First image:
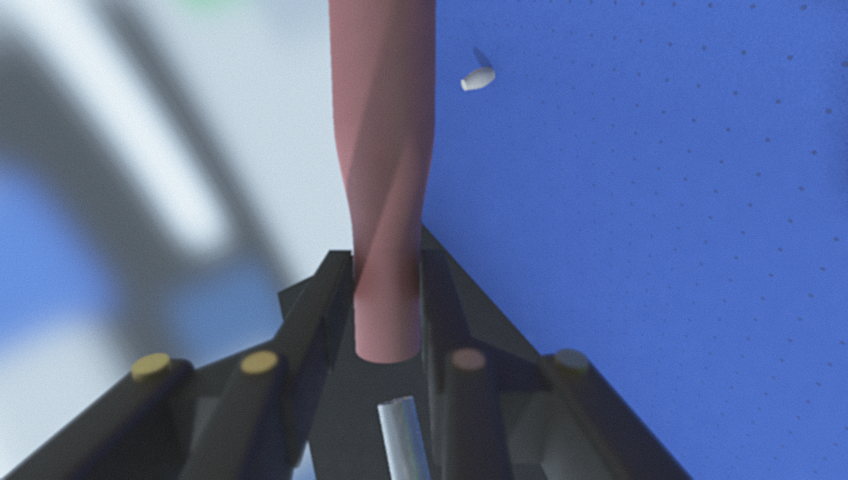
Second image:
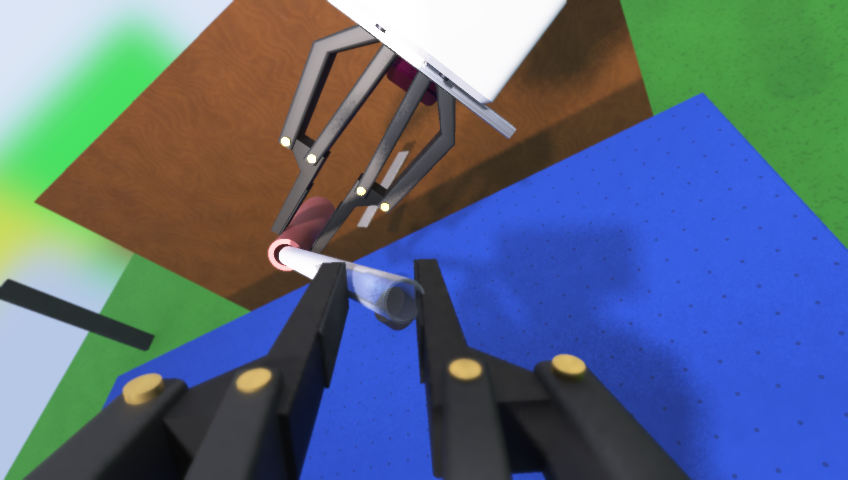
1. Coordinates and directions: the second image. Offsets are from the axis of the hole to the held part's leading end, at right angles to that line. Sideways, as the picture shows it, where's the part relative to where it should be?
Too far right
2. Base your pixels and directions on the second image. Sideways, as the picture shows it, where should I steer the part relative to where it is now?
Further left
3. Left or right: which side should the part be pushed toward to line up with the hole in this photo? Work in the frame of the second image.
left
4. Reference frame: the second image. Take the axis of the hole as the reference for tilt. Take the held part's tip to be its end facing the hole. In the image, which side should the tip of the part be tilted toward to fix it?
Right
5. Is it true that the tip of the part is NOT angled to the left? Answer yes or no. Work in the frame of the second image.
no
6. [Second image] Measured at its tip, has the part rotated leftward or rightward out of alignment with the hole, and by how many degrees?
Leftward, 25°
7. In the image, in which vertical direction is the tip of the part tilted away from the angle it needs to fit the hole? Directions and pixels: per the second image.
Down
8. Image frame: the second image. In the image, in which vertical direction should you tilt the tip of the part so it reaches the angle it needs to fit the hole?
Up
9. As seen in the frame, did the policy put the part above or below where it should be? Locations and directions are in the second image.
Above
